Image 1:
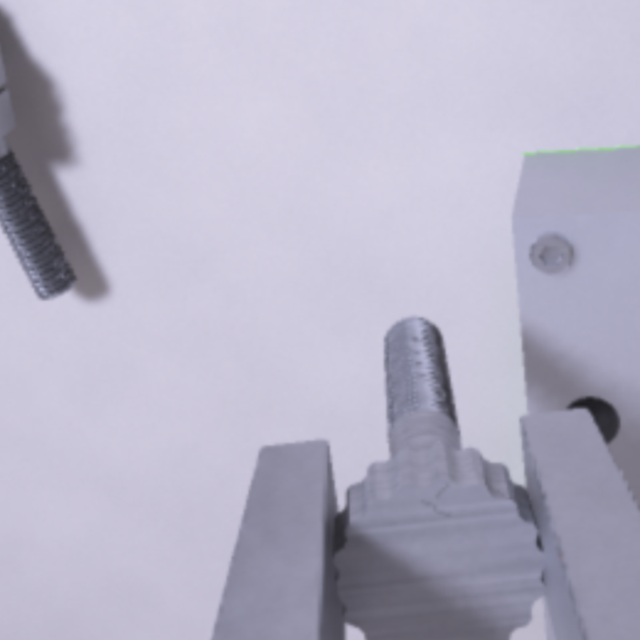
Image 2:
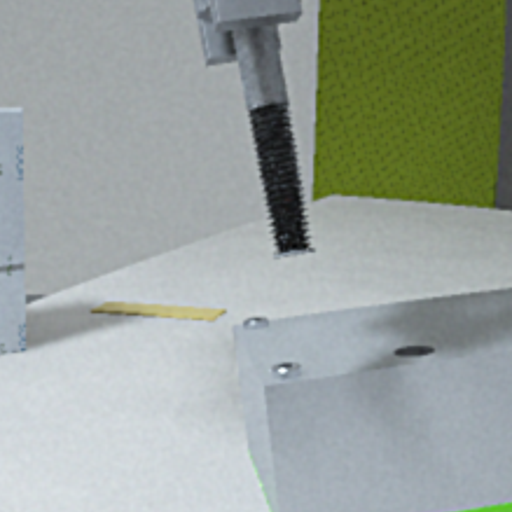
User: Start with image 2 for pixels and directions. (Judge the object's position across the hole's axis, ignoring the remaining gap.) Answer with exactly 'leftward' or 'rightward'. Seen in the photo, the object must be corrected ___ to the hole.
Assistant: rightward
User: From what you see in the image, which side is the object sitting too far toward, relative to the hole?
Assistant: The left
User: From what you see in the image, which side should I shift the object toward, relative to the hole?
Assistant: The right
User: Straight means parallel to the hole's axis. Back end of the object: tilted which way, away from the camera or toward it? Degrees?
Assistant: Away from the camera, 10°
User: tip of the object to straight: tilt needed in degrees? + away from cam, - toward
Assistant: +10°
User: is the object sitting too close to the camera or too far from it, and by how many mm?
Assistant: too close to the camera, 26.0 mm
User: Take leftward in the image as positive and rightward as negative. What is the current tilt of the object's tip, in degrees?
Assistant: -3°
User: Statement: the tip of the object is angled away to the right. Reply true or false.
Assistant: true
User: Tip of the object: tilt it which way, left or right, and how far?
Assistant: 3° to the left
